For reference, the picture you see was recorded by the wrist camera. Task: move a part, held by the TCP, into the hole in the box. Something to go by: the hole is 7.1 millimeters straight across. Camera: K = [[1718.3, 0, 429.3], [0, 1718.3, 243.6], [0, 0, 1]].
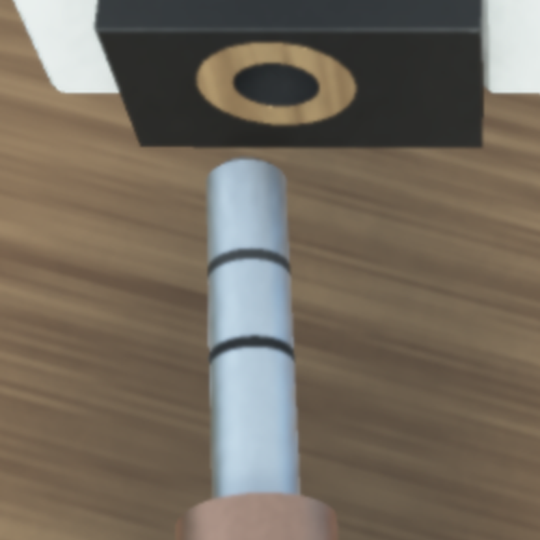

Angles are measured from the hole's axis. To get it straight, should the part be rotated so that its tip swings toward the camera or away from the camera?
Toward the camera
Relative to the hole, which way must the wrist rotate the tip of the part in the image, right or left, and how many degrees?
Right, 5 degrees
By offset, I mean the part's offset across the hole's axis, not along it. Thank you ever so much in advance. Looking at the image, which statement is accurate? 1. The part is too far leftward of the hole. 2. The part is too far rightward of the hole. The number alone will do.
1
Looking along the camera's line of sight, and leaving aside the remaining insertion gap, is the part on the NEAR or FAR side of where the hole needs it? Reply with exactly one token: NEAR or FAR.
FAR
